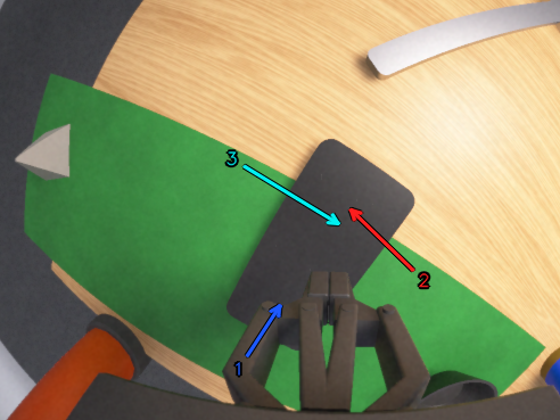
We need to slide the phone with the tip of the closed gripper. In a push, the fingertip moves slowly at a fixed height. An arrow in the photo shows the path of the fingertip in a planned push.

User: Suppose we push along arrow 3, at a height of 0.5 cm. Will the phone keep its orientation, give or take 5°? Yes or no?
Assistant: No
